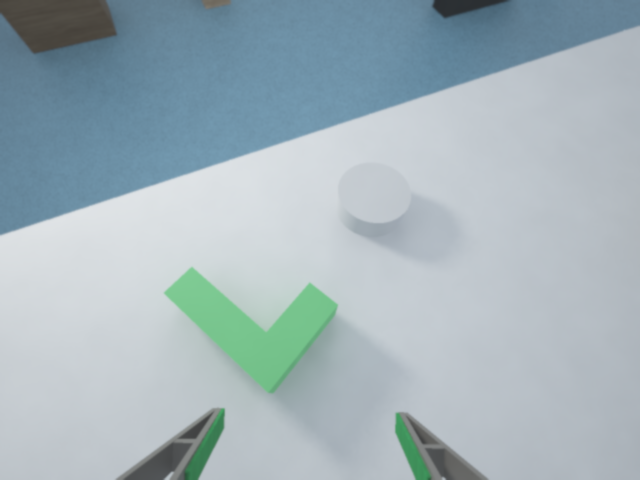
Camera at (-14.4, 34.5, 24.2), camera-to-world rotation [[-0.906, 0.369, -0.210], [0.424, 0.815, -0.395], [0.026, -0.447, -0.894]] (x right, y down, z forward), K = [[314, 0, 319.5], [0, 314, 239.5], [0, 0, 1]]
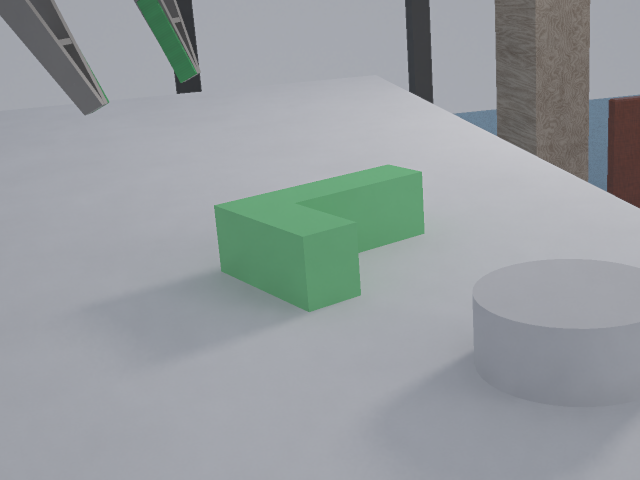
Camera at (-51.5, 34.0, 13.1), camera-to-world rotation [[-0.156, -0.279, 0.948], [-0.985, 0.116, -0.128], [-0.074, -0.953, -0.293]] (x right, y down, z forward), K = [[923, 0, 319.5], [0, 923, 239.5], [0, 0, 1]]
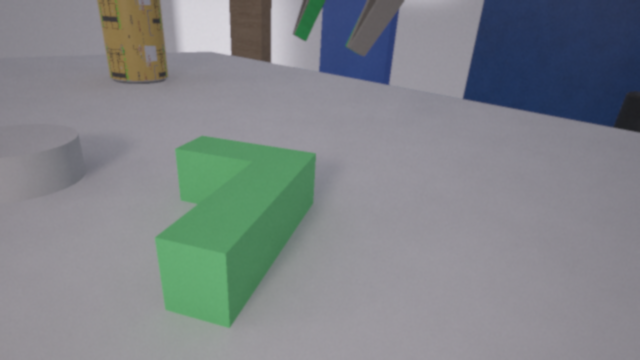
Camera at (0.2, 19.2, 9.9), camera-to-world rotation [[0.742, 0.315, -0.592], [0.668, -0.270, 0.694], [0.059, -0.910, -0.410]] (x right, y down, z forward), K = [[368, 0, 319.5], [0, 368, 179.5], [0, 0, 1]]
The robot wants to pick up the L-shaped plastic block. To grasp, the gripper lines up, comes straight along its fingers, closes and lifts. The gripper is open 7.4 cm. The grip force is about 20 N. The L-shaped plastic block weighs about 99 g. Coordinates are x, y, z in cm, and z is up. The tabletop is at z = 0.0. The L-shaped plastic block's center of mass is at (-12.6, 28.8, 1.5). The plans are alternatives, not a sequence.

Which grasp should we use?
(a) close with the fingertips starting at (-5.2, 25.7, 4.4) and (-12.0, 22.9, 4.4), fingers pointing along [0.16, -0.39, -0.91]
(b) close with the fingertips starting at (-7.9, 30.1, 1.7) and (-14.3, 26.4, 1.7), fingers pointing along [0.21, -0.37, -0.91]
(b)

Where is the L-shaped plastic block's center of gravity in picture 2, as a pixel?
(317, 230)
